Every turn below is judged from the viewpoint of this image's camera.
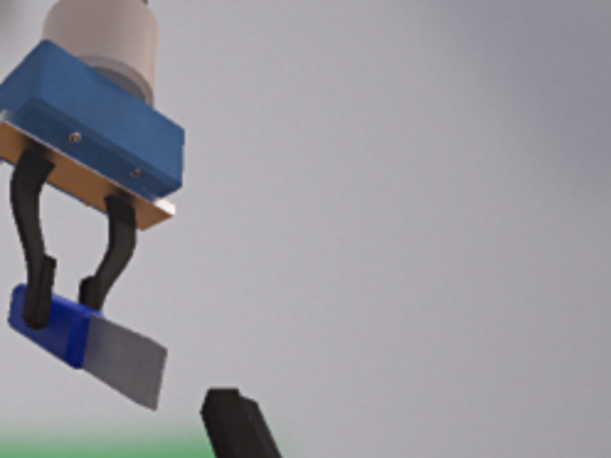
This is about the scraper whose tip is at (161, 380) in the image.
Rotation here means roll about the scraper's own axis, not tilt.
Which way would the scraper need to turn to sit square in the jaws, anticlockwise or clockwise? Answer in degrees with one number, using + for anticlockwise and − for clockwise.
-16
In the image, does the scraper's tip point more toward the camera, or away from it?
toward
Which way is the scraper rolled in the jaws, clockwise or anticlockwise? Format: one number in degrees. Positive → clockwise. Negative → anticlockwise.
-16
